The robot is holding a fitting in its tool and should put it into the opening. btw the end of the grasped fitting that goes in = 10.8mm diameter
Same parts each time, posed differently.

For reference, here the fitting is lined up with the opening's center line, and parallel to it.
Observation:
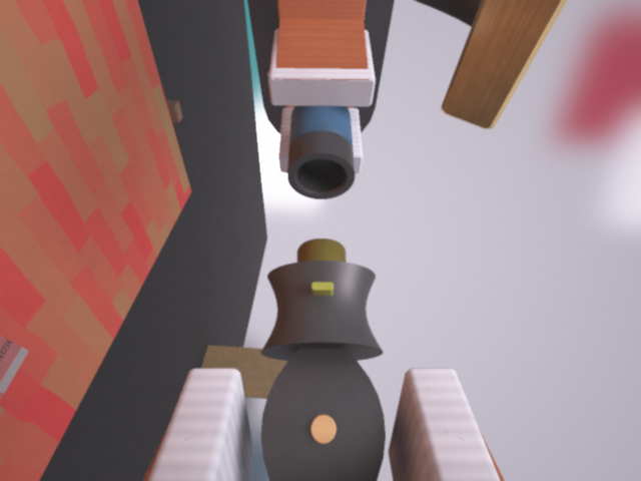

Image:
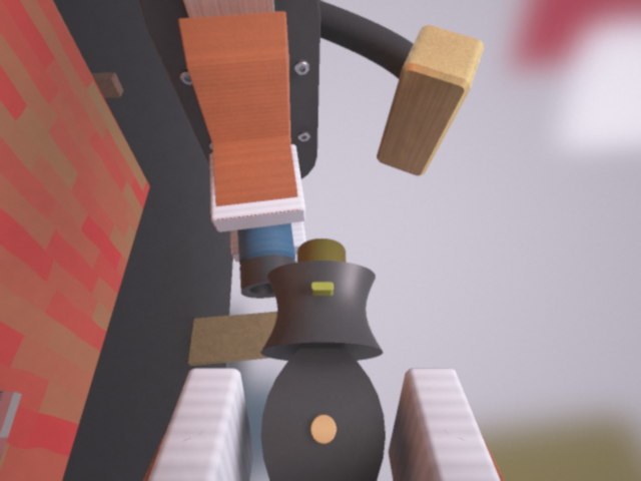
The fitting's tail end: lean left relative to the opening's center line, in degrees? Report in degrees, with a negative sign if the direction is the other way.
9
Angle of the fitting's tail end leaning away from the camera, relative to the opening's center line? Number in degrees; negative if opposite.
-8
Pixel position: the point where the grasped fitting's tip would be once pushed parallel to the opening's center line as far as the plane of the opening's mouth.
[320, 245]

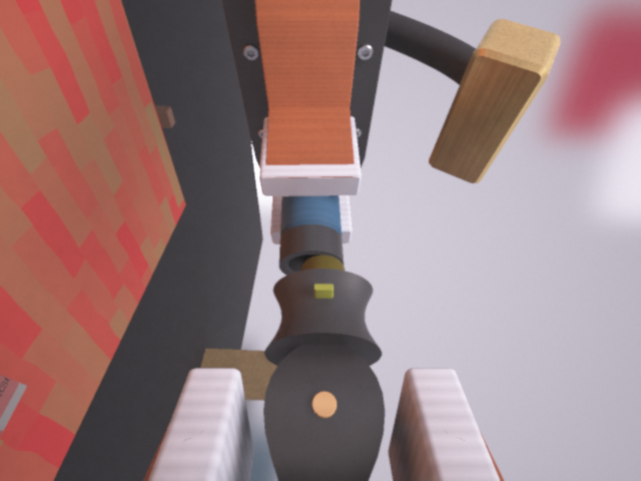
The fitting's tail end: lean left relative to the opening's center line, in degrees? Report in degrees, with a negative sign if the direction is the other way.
2
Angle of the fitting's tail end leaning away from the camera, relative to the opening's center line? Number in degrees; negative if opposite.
-16
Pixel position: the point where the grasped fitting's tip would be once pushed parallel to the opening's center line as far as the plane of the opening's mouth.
[322, 254]

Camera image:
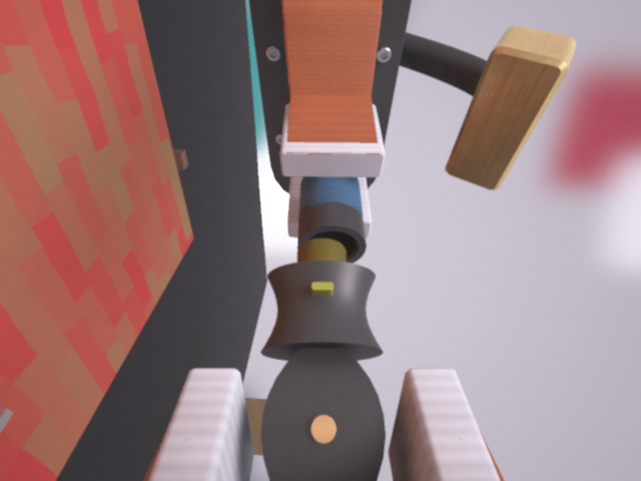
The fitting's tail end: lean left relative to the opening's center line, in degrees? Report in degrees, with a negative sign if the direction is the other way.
0
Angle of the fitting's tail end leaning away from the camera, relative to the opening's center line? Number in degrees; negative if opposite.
7
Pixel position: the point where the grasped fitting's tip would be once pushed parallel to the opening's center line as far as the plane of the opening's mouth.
[321, 229]

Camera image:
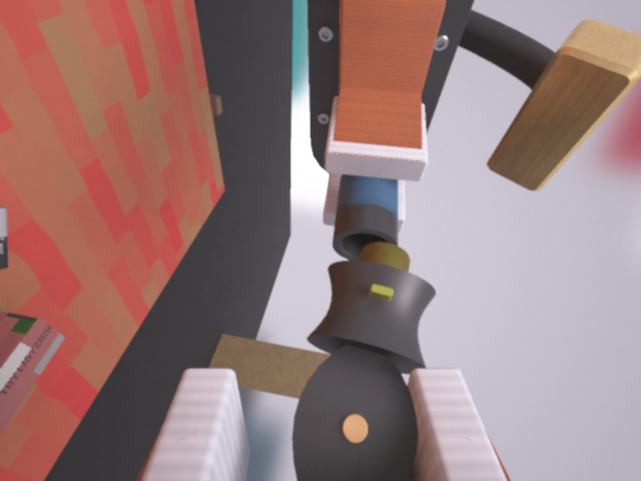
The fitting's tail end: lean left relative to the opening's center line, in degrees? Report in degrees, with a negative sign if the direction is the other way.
9
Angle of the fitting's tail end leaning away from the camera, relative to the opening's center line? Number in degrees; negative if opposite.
-1
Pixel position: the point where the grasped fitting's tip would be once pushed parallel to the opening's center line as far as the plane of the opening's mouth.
[386, 222]

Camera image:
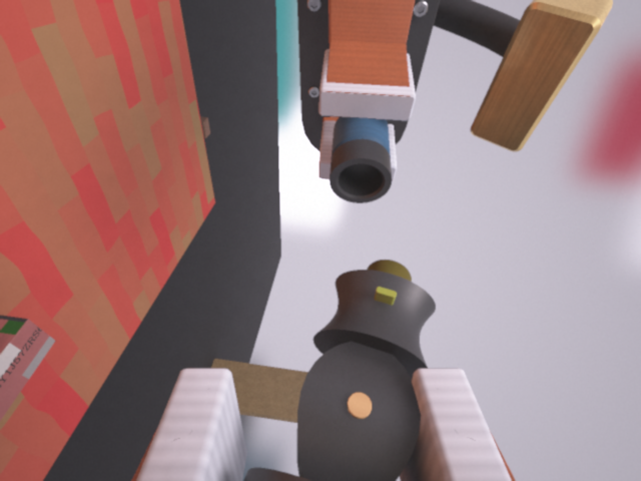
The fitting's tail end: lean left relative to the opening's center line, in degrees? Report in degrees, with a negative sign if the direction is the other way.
12
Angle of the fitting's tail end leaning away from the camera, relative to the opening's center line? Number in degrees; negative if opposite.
-13
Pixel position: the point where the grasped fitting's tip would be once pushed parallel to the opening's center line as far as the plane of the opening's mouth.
[384, 192]

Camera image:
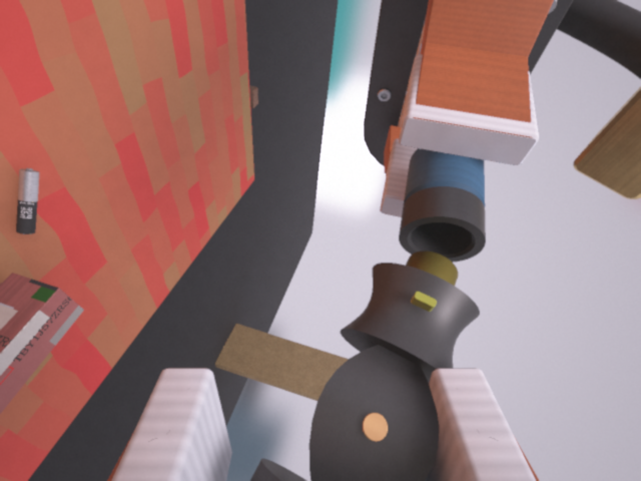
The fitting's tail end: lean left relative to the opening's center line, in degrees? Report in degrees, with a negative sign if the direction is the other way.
14
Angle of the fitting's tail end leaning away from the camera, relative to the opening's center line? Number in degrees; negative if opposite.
-4
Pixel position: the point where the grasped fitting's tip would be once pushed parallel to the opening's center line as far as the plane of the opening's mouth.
[434, 251]

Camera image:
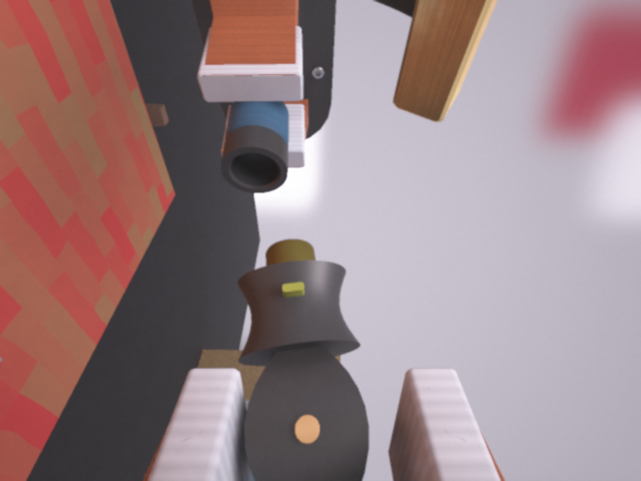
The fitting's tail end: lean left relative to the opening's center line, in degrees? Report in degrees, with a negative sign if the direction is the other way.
-6
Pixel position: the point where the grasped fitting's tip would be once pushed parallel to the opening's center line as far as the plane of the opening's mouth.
[290, 169]
